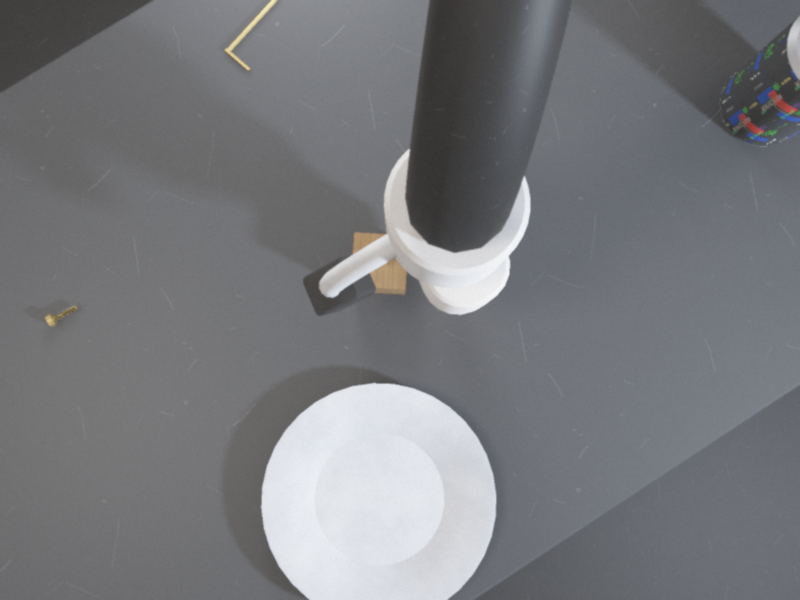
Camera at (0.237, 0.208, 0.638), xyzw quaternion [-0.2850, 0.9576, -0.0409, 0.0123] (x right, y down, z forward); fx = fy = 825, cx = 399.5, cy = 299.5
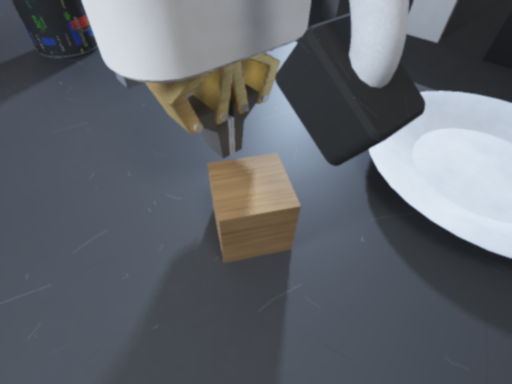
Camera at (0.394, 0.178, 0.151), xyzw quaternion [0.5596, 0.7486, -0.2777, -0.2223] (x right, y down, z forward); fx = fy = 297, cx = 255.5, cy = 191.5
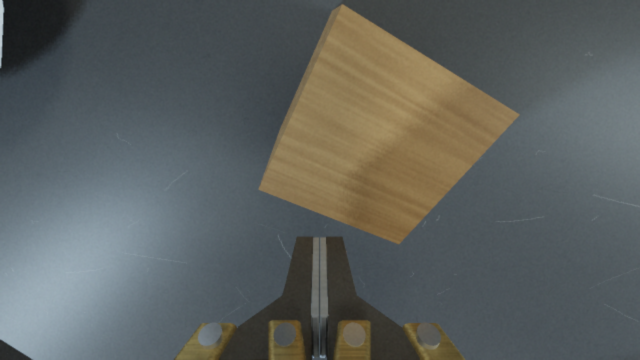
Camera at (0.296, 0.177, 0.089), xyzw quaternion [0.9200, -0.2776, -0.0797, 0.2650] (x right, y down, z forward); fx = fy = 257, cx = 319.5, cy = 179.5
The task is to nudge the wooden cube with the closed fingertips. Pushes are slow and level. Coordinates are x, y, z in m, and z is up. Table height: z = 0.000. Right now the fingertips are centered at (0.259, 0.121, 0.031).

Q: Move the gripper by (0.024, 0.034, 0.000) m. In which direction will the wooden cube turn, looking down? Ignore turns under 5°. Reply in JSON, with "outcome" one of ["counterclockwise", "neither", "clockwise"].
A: {"outcome": "clockwise"}

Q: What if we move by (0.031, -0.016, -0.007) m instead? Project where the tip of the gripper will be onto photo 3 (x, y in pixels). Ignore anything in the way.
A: (419, 236)
